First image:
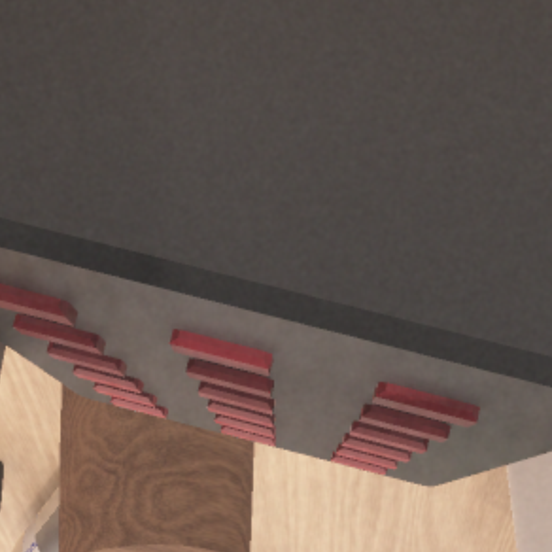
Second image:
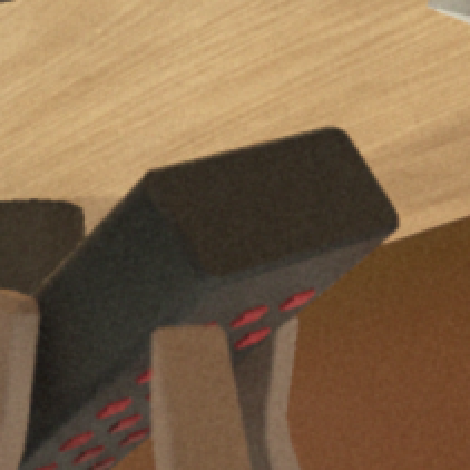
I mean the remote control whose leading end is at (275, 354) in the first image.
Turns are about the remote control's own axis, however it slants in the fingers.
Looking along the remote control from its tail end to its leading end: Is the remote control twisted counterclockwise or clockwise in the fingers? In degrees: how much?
16° clockwise
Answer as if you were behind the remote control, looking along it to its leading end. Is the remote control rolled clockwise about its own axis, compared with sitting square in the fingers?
Yes
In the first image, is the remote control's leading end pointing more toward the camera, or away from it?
Away
